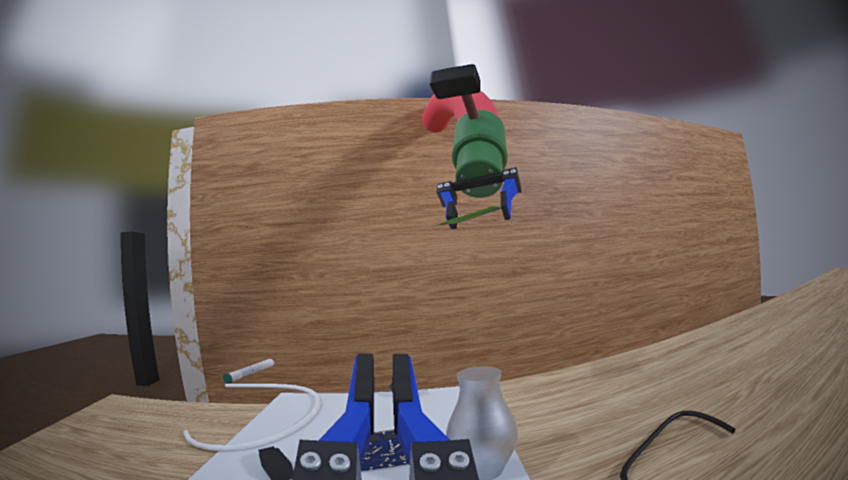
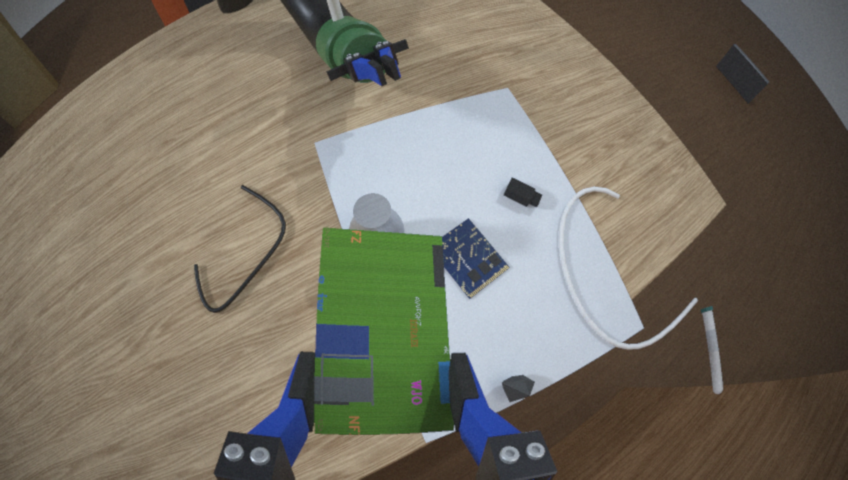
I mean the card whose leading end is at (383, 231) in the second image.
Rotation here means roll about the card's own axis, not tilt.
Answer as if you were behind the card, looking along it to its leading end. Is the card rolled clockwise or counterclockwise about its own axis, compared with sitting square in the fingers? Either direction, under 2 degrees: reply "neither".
Clockwise

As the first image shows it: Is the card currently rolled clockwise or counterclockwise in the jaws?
Counterclockwise
